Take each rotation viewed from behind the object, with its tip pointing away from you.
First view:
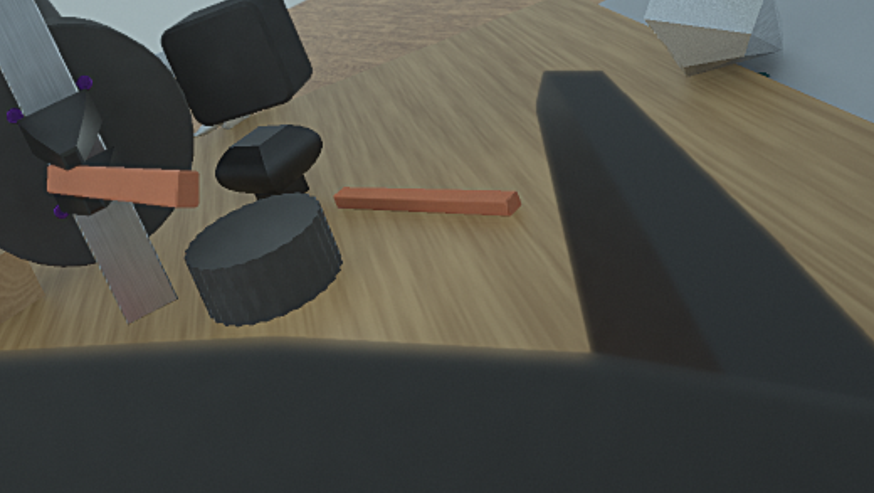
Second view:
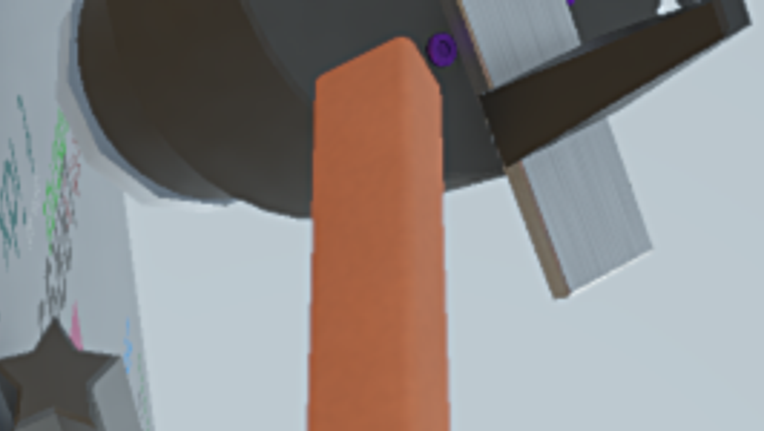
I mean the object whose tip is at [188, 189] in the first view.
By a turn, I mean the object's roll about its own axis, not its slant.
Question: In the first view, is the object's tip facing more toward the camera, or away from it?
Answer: Toward

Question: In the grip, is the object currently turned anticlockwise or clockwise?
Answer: Anticlockwise
